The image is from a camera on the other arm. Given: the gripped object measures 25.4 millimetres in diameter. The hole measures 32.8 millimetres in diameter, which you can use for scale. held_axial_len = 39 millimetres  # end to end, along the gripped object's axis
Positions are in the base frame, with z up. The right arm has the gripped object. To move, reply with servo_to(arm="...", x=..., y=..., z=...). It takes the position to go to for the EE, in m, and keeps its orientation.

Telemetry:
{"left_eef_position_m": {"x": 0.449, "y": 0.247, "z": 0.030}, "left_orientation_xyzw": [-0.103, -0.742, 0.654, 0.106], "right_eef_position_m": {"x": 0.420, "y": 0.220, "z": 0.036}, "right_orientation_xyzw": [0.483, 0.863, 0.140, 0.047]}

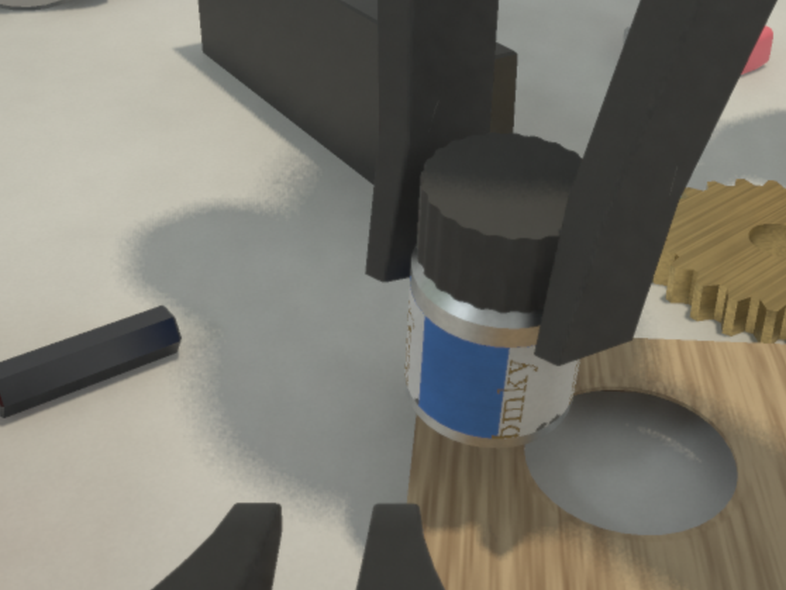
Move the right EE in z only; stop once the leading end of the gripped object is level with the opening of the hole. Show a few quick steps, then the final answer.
Now at {"x": 0.420, "y": 0.220, "z": 0.036}
Move by {"x": 0.000, "y": 0.000, "z": -0.009}
x: 0.420 + 0.000 = 0.420
y: 0.220 + 0.000 = 0.220
z: 0.036 - 0.009 = 0.027
So: servo_to(arm="right", x=0.420, y=0.220, z=0.027)
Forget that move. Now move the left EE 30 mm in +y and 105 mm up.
servo_to(arm="left", x=0.449, y=0.277, z=0.135)
